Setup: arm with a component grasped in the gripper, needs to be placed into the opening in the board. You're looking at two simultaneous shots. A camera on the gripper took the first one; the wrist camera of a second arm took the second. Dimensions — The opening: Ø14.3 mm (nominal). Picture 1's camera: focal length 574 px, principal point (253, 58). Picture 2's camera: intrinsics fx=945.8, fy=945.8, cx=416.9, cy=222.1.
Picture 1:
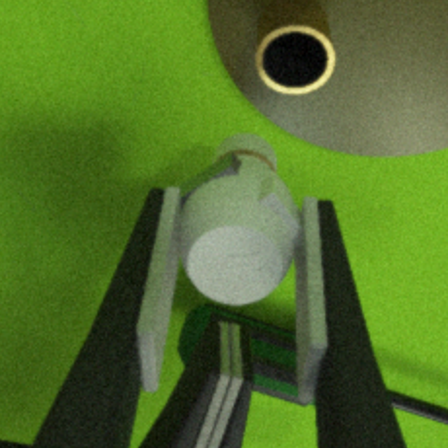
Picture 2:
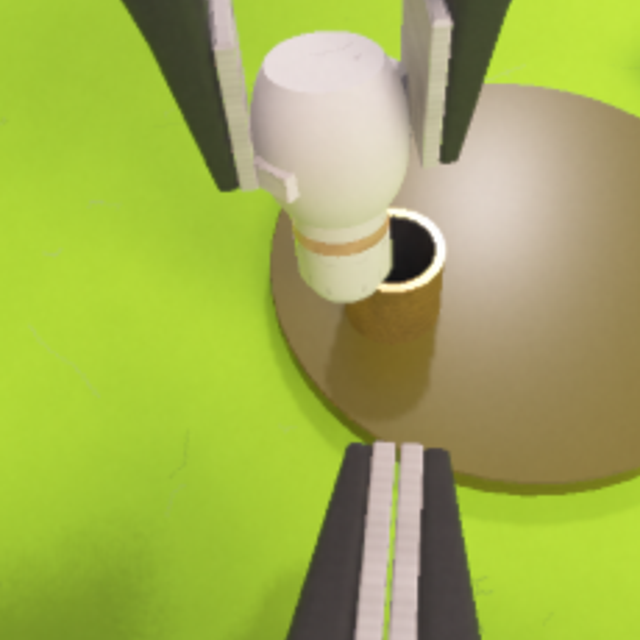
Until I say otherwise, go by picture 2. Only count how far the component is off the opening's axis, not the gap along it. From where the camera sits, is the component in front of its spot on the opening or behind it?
in front

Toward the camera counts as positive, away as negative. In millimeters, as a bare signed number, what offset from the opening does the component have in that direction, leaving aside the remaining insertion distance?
17.2

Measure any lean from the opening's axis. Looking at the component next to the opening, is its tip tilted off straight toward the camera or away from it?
Its tip is tilted off toward the camera.

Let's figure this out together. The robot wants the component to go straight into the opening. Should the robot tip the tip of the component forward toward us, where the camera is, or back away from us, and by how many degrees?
Back away from us, 11.3 degrees.

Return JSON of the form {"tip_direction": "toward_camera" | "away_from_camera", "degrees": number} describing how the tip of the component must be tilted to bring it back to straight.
{"tip_direction": "away_from_camera", "degrees": 11.3}

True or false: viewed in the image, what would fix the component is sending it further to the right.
True

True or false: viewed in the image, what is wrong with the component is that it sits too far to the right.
False

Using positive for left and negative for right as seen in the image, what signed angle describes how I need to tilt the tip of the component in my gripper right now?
2.4°

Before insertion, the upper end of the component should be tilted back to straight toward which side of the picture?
Right
